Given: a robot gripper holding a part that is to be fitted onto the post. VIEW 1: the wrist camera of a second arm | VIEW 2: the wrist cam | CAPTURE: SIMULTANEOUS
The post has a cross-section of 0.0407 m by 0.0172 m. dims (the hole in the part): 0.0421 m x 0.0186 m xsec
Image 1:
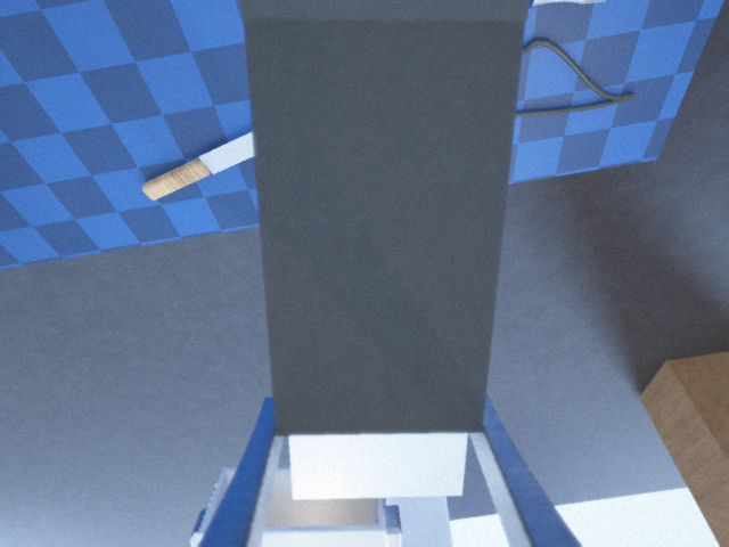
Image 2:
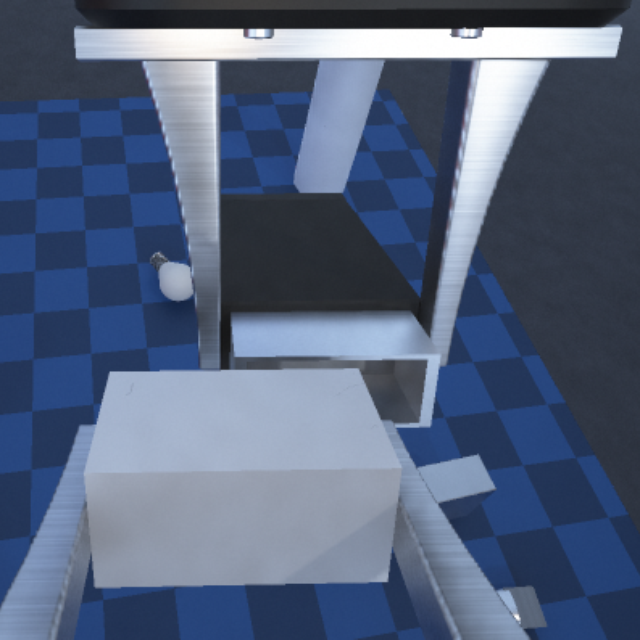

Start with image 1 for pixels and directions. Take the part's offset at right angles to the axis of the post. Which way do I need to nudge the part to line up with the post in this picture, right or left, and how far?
Right, 20.8 mm
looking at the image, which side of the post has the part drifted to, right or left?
left
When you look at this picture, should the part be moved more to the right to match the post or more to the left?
right
